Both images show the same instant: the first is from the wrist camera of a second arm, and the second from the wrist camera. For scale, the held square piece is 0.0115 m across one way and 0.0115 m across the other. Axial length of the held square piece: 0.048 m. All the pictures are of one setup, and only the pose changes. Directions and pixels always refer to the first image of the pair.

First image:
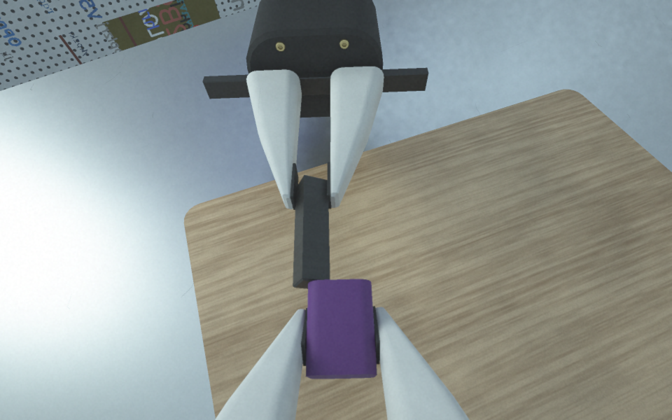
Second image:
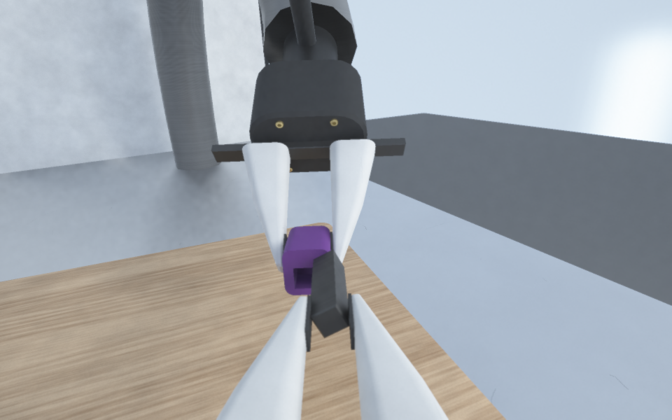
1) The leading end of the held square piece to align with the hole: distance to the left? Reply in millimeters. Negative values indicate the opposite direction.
-12.8
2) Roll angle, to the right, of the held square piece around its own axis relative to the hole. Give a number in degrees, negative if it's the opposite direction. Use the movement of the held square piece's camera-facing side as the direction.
+26
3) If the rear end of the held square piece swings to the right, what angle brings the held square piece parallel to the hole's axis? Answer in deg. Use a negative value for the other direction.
+1
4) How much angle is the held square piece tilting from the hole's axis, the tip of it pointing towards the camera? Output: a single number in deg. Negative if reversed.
0
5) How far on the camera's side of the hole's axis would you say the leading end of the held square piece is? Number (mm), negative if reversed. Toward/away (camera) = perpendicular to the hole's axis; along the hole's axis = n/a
+7.8
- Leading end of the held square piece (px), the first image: [311, 285]
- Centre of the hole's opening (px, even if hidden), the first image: [342, 291]

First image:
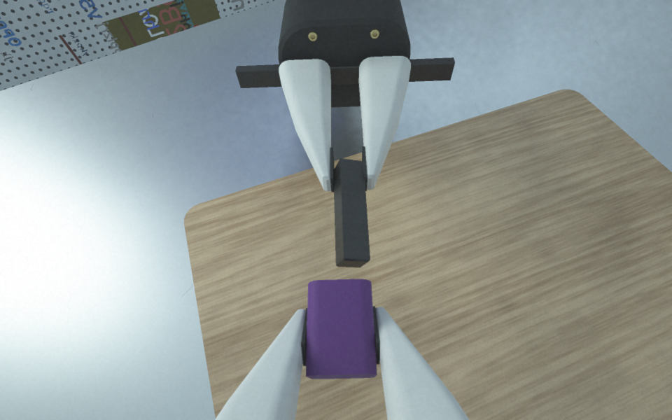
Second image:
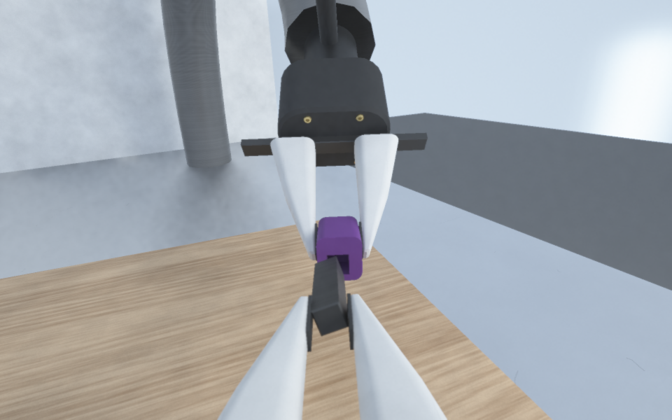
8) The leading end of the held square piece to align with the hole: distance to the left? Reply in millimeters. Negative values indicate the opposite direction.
+4.5
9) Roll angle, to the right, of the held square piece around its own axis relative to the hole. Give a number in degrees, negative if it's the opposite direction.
+18
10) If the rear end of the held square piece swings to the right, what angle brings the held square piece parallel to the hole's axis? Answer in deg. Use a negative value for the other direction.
+1
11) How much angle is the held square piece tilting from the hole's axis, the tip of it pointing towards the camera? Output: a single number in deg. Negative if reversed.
-5
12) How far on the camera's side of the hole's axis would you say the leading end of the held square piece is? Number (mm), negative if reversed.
+3.2
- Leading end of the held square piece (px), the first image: [352, 264]
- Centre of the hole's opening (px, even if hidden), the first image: [342, 291]

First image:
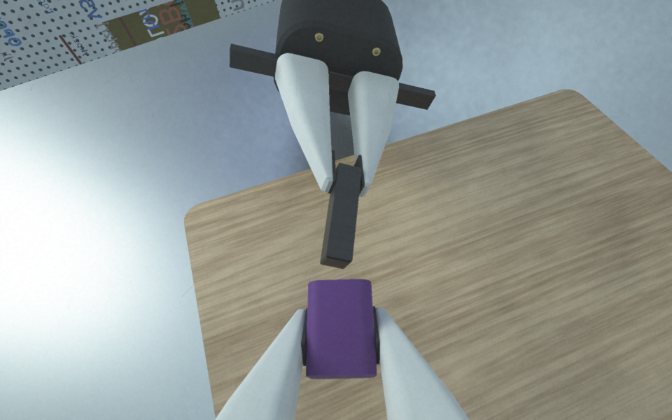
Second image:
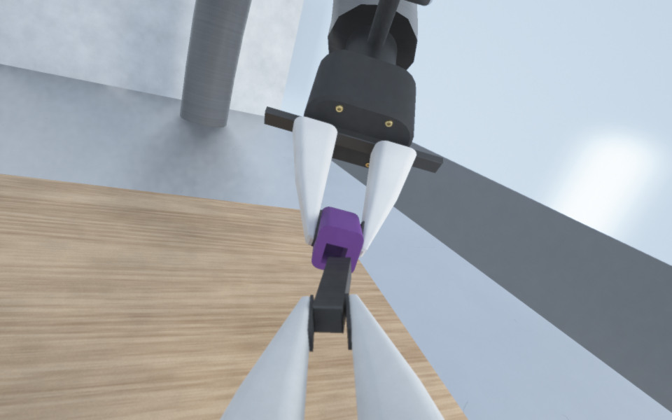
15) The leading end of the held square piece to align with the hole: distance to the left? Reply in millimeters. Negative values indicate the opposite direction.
-2.9
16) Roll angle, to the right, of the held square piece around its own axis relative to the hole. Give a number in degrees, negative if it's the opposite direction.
+18
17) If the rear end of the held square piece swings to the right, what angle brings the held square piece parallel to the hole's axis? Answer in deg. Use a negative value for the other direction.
-8
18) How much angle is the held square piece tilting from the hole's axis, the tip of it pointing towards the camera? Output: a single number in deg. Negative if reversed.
-1
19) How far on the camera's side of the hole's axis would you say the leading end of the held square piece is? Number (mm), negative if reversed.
+0.1
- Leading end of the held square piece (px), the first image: [335, 263]
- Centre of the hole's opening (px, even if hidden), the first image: [342, 291]

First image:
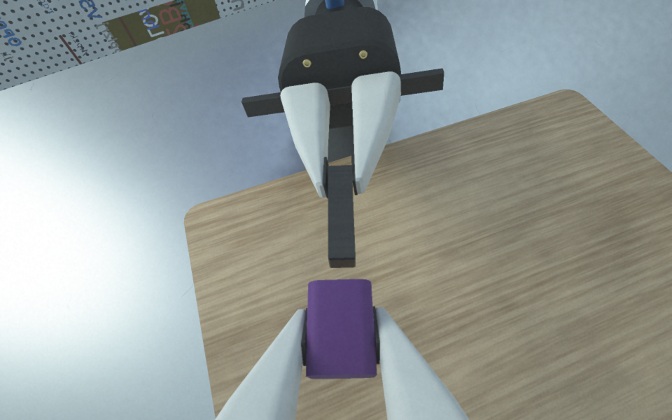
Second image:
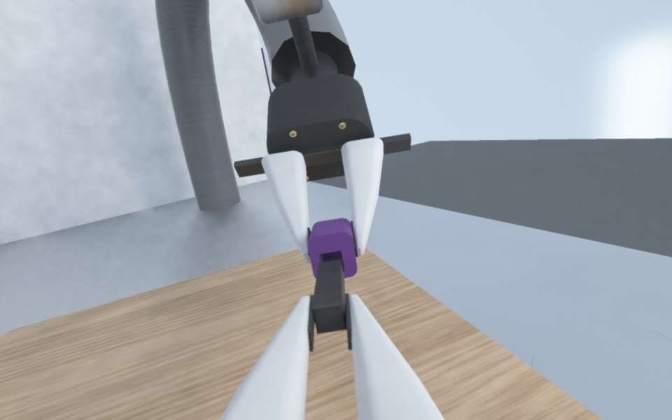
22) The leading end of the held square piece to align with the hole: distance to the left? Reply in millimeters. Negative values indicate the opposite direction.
0.0
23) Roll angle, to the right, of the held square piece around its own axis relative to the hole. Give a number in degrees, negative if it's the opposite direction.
0
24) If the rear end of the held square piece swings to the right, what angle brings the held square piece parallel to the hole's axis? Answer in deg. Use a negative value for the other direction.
0
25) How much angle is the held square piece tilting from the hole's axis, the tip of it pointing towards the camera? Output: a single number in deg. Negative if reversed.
0
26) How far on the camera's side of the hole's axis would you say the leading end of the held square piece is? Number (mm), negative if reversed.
+0.2
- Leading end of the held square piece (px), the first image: [342, 264]
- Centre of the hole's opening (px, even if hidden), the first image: [342, 291]
